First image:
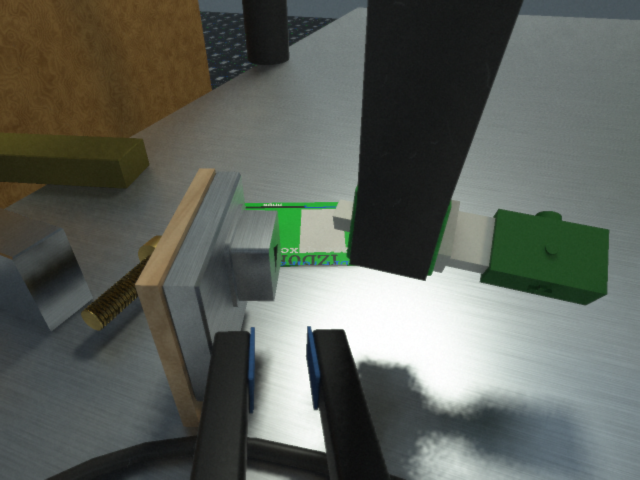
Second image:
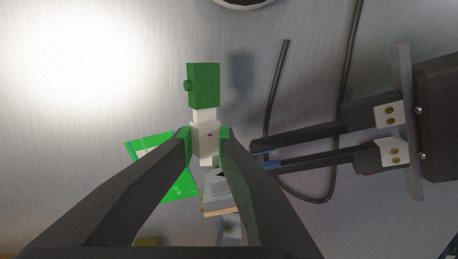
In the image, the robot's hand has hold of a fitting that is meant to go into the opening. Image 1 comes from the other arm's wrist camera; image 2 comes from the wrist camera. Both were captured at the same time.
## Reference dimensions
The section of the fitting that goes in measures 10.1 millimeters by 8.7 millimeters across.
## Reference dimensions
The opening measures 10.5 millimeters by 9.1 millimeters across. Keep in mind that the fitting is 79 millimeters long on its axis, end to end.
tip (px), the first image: [335, 214]
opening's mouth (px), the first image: [275, 255]
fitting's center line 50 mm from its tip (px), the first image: [494, 247]
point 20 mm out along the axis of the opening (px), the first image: [337, 255]
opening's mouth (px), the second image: [221, 173]
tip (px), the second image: [206, 164]
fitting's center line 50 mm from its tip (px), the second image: [204, 104]
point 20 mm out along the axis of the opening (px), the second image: [216, 155]
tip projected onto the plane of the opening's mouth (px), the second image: [212, 182]
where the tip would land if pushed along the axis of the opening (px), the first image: [276, 214]
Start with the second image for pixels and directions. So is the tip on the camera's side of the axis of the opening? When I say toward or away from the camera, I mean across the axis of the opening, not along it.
yes
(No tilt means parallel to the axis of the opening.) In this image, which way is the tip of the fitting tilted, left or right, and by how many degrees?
Left, 14 degrees
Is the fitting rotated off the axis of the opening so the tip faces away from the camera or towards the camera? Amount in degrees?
towards, 2°
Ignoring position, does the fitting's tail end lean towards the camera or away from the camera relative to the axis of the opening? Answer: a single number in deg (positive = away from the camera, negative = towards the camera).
2
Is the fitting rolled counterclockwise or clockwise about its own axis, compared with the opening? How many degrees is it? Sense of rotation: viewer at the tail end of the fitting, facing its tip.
counterclockwise, 32°
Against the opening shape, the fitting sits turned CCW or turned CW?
CCW
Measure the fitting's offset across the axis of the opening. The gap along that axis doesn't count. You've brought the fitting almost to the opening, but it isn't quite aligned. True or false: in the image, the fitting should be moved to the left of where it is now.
False
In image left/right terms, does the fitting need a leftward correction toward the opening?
No
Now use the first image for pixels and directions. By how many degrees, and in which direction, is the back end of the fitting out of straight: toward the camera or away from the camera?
8°, toward the camera
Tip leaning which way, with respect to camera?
Away from the camera.
